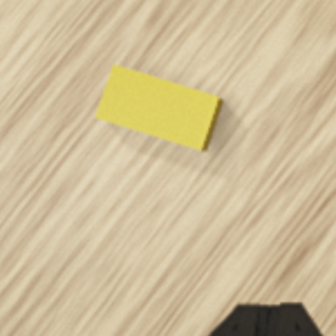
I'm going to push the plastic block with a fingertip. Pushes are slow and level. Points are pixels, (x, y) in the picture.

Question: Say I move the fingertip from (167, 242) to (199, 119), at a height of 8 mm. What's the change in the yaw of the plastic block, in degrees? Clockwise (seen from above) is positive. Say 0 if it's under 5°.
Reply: -25
